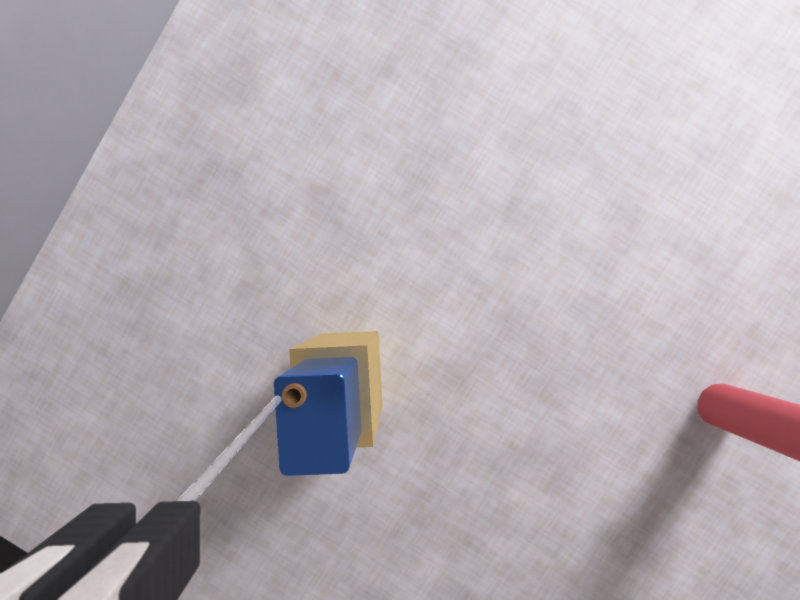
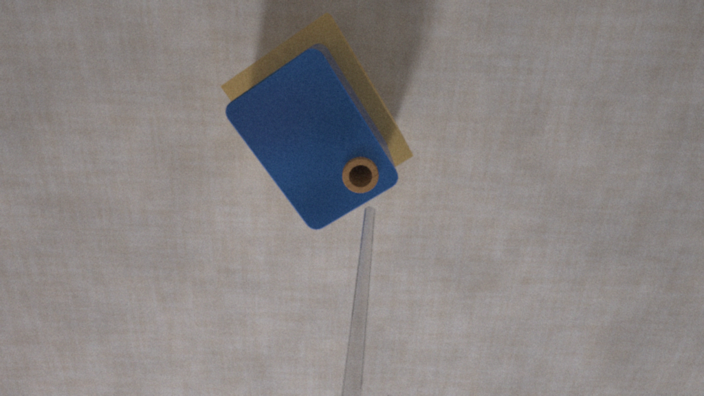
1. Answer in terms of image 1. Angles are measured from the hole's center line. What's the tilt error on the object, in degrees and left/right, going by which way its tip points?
6° left

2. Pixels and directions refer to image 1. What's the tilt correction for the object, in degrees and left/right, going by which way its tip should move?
6° right

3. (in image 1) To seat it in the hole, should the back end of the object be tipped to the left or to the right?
left

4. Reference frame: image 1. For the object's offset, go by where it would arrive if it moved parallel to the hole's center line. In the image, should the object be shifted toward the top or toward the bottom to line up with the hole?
Toward the bottom

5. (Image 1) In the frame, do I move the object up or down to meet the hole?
down

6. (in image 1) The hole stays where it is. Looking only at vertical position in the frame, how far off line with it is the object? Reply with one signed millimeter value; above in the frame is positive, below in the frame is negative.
+7.0 mm
